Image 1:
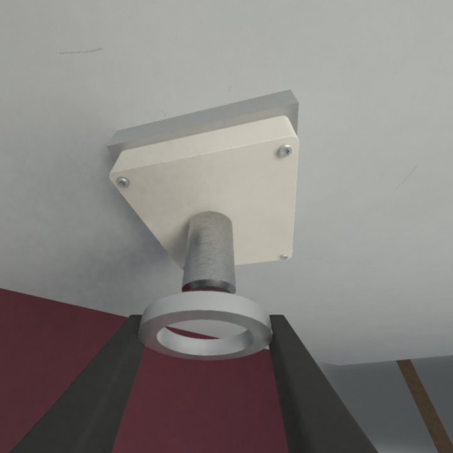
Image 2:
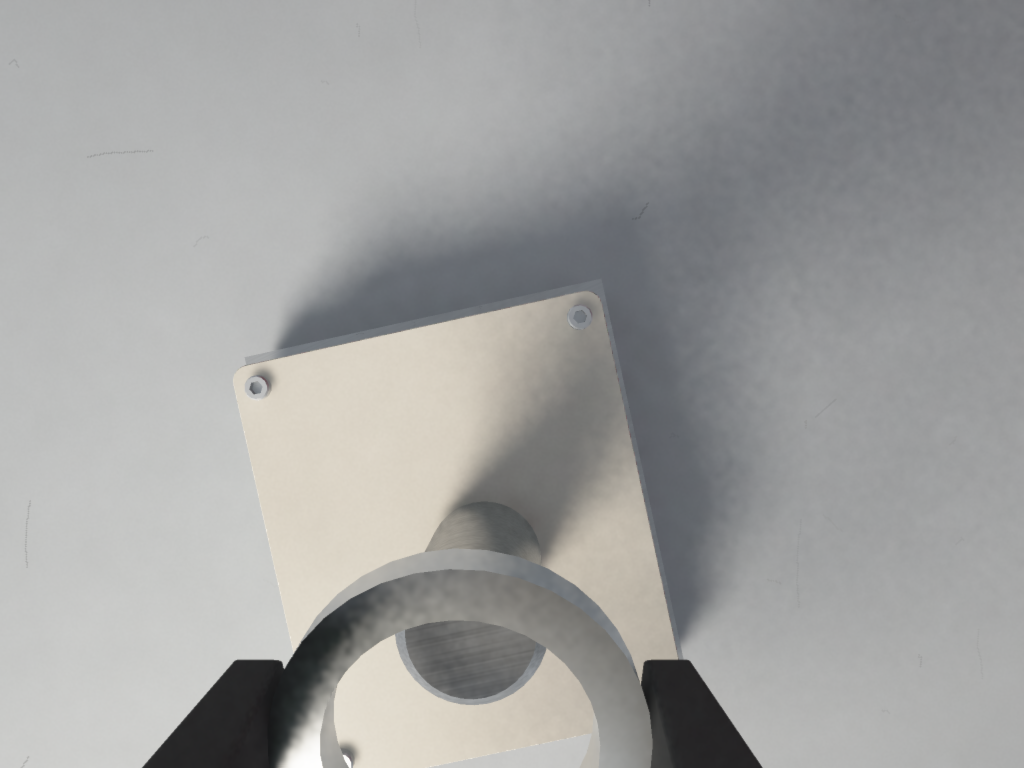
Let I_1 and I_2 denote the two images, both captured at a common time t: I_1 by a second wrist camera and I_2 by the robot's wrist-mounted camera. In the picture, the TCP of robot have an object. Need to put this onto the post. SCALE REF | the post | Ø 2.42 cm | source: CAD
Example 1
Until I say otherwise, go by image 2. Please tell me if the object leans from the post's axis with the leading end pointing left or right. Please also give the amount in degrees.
left, 2°
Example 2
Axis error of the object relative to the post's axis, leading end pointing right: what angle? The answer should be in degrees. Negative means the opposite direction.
-2
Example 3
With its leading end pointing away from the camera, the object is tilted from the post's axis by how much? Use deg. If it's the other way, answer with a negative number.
-8
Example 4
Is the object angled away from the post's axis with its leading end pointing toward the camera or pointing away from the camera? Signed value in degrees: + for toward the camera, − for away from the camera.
+8
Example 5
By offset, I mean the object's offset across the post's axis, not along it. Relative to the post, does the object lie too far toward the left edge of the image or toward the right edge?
It lies too far toward the right edge.
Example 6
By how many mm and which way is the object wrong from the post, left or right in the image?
1.0 mm right
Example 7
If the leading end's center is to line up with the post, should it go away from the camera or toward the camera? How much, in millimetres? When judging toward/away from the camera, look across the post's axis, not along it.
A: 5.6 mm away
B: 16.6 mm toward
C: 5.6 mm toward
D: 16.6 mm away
C
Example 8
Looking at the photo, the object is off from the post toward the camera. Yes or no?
No
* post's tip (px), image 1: [208, 295]
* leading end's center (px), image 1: [206, 322]
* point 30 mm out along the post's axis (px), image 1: [206, 380]
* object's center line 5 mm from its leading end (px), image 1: [206, 336]
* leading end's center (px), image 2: [463, 716]
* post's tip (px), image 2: [470, 633]
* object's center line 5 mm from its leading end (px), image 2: [460, 744]
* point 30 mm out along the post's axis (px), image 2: [448, 754]
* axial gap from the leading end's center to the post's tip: 12.7 mm
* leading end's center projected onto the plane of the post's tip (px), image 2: [471, 670]
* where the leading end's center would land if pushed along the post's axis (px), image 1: [208, 290]
